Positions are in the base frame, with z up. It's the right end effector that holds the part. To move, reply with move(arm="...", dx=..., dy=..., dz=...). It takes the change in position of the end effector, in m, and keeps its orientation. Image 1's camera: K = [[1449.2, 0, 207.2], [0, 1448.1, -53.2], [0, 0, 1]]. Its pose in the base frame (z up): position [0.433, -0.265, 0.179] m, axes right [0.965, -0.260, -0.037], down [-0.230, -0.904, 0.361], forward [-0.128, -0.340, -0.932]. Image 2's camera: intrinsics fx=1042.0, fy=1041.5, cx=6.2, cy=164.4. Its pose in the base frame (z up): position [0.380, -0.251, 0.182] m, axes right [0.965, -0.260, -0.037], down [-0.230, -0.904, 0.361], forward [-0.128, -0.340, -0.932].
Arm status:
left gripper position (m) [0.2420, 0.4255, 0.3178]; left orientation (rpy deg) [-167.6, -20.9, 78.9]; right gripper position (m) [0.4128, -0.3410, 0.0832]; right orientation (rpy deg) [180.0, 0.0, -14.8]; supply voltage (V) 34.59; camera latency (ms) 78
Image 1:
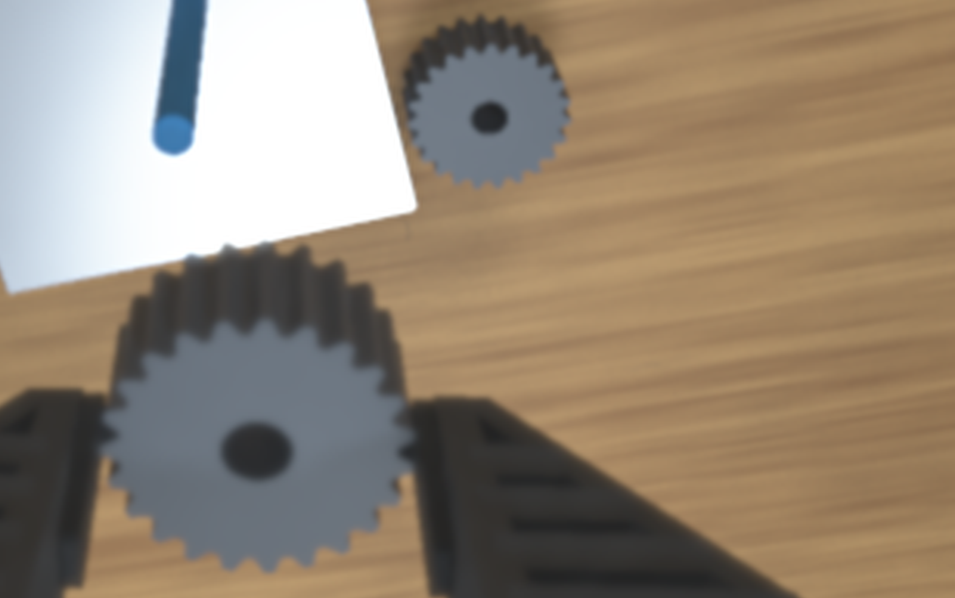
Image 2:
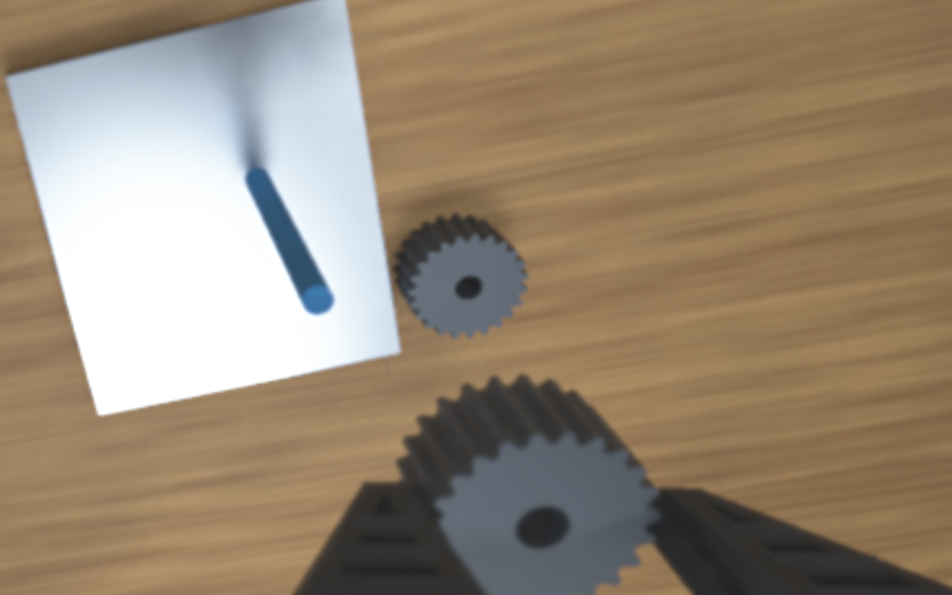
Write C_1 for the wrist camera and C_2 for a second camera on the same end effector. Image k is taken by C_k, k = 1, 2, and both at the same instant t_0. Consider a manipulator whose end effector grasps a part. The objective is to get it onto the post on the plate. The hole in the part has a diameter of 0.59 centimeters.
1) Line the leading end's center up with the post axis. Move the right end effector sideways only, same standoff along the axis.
move(arm="right", dx=-0.0108, dy=-0.0012, dz=0.0000)

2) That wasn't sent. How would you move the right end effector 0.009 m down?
move(arm="right", dx=0.0000, dy=0.0000, dz=-0.0090)
